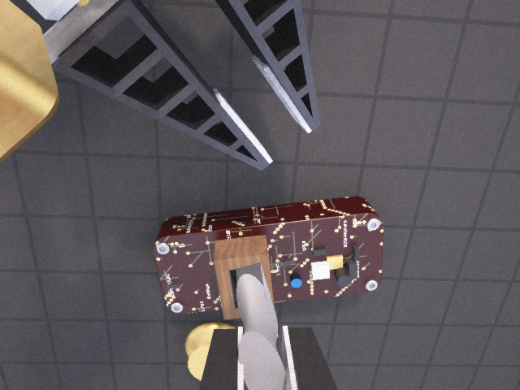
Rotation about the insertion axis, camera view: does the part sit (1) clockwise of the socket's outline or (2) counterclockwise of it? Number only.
2

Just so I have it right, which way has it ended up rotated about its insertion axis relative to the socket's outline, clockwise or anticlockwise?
Anticlockwise

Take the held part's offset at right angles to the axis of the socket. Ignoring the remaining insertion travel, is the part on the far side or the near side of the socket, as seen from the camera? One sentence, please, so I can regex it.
It is on the near side.

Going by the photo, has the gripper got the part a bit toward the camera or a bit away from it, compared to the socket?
A bit toward the camera, 19.1 mm.

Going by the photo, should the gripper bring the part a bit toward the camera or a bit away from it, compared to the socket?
A bit away from the camera, 19.1 mm.

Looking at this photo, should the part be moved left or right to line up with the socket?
It should be moved left.

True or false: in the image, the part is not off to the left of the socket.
True

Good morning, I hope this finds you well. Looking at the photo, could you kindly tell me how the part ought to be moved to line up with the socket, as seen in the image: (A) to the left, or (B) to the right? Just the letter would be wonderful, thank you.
A

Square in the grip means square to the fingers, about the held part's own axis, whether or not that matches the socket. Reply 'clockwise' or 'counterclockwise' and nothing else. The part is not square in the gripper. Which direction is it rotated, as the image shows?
counterclockwise

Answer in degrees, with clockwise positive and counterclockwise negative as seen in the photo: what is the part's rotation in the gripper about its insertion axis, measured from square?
-15.3°

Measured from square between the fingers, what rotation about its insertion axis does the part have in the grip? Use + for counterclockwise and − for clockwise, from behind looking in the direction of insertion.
15.3°
